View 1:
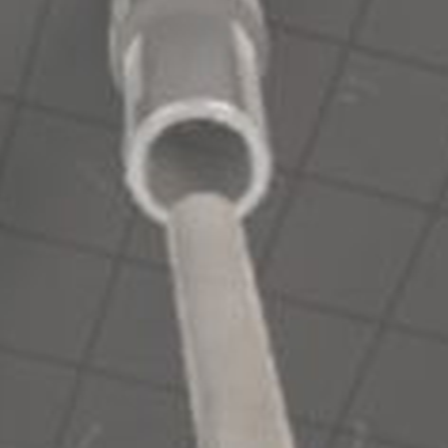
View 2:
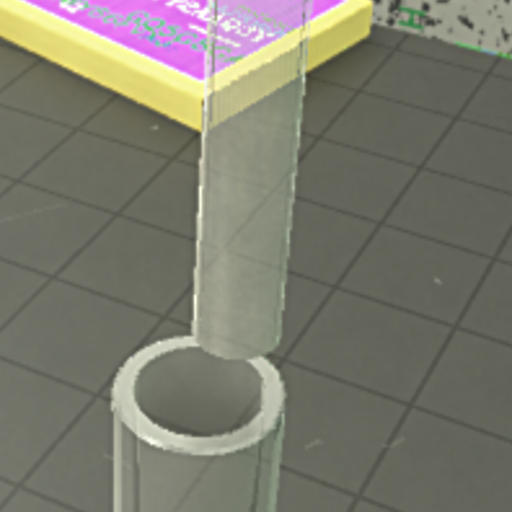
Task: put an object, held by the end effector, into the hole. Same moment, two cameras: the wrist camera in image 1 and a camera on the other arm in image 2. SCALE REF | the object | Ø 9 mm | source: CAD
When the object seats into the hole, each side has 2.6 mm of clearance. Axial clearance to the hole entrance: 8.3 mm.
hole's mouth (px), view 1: [197, 168]
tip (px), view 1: [203, 225]
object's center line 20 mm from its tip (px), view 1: [220, 315]
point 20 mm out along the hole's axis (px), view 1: [204, 249]
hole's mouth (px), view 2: [199, 389]
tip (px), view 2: [236, 332]
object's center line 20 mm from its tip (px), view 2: [248, 163]
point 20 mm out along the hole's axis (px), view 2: [206, 238]
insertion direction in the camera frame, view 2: [-0.04, 0.78, 0.62]
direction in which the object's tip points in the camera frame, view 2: [-0.05, 0.82, 0.58]
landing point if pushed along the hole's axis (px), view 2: [232, 392]
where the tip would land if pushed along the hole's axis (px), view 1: [200, 192]
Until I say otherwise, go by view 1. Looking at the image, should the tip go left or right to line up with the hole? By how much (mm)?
0.0 mm
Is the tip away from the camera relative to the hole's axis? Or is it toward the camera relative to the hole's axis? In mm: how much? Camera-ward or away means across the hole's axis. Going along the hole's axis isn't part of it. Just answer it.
away, 3.5 mm
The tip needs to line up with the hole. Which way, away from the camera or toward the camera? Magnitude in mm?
toward, 3.5 mm
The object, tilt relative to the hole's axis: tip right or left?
left
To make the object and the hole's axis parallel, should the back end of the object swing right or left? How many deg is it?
left, 3°
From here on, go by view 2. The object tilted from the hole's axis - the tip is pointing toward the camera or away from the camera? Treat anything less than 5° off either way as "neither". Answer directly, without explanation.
neither
